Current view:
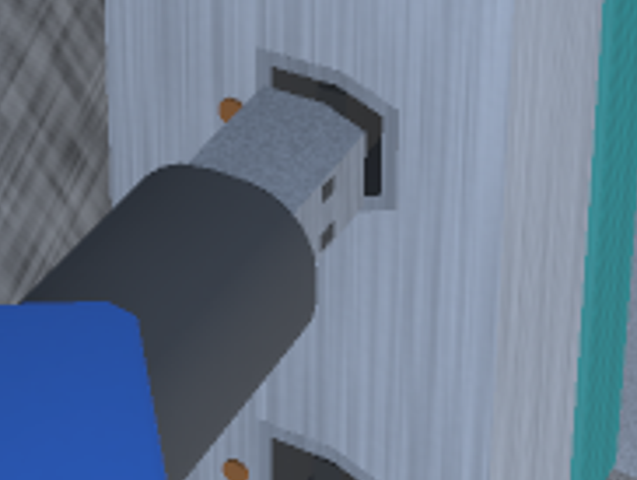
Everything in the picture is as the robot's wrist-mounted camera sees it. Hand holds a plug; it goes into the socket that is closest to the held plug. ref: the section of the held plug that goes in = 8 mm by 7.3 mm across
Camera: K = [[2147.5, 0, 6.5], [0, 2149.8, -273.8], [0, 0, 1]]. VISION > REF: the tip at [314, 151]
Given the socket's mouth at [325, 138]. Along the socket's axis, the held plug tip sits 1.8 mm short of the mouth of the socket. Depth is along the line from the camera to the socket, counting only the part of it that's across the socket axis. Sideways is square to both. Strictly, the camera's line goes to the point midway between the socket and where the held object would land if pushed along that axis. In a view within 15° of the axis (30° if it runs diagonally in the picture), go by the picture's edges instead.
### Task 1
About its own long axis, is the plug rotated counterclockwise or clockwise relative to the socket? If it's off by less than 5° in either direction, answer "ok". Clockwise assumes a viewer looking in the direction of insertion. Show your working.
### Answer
Across its tip, its midline runs from [264, 135] to [366, 167]
Matched to the socket, that would run from [264, 135] to [366, 167]
So it's rolled about 0°
So: ok
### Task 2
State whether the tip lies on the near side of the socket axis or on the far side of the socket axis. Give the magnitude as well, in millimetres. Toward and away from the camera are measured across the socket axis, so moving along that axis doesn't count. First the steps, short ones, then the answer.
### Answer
Tip at [314, 151], socket at [325, 138]
Gap along the axis ≈ 1.8 mm
Pushed straight in, it lands at [326, 137]
Its miss has a component of 1.4 px to the near side
Scale that way ≈ 11.4 px/mm
Offset = 1.4 / 11.4 = 0.1 mm
So: 0.1 mm to the near side
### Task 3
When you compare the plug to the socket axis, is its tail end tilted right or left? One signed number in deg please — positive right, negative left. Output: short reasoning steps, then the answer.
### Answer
Tip at [314, 151]
20 mm back along its center line: [162, 321]
If it were straight, that would be at [162, 322]
The difference has a component of 0.2 px left
At about 17.66 px/mm, that's 0.2 / 17.66 = 0.0 mm
Its tail end leans asin(0.0 / 20) = 0° that way
So: 0
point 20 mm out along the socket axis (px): [176, 306]
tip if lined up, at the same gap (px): [313, 152]
